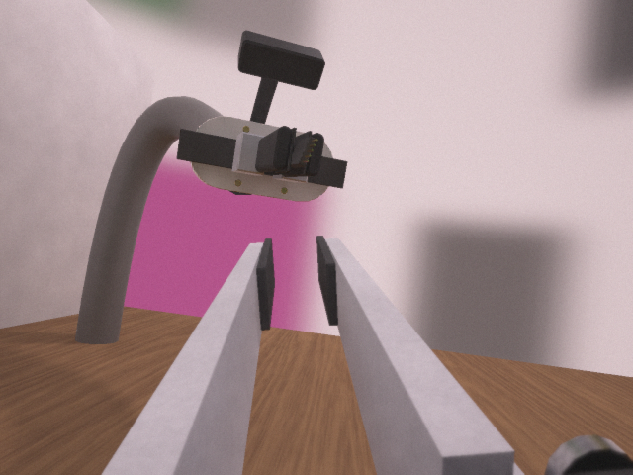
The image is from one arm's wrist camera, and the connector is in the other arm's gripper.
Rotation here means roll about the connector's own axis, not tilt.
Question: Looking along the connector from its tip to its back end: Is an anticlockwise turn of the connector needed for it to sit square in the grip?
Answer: Yes

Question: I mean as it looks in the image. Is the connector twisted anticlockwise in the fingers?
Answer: No

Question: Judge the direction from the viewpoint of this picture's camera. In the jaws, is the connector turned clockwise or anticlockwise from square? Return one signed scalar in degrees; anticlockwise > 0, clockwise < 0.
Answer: -15

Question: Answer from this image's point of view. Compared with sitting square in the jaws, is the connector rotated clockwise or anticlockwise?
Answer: Clockwise
